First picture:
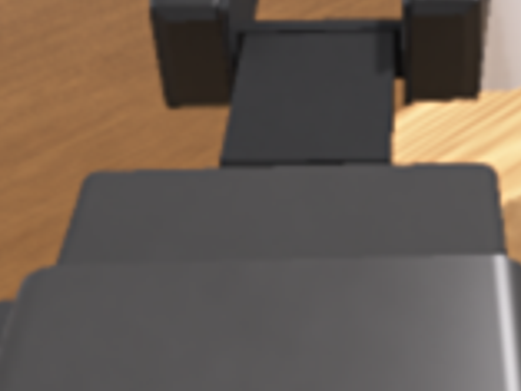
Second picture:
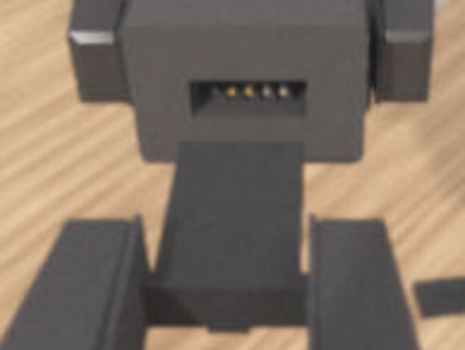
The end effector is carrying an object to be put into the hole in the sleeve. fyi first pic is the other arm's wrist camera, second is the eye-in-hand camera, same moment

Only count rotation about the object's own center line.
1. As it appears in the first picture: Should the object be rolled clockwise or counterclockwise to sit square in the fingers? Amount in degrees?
0.0°
